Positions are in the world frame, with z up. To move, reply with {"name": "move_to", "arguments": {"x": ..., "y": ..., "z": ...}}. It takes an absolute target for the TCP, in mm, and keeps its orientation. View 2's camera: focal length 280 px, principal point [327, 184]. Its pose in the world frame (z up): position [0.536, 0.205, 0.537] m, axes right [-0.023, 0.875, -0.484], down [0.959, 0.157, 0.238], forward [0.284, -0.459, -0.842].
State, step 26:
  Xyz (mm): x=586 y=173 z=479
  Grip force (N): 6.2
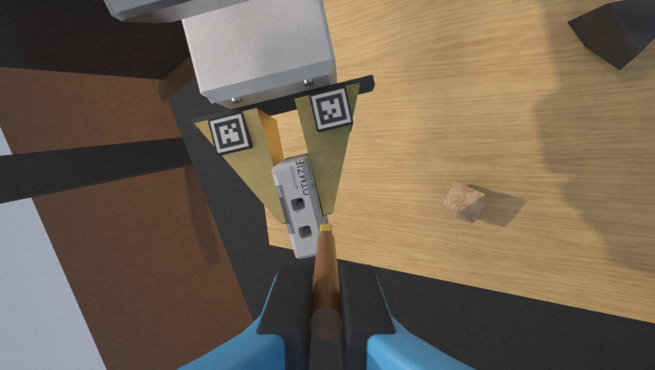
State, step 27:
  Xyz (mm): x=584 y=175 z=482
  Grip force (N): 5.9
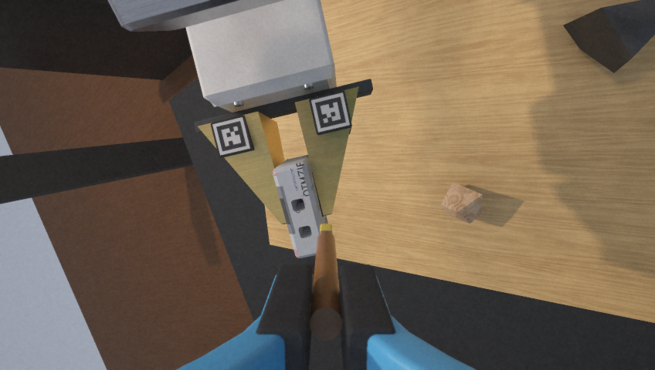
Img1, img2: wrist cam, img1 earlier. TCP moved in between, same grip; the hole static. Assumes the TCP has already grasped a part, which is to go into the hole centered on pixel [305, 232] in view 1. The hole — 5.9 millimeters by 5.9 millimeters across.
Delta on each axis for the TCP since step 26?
x=-2 y=2 z=3
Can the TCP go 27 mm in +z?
{"name": "move_to", "arguments": {"x": 584, "y": 175, "z": 509}}
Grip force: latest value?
5.9 N
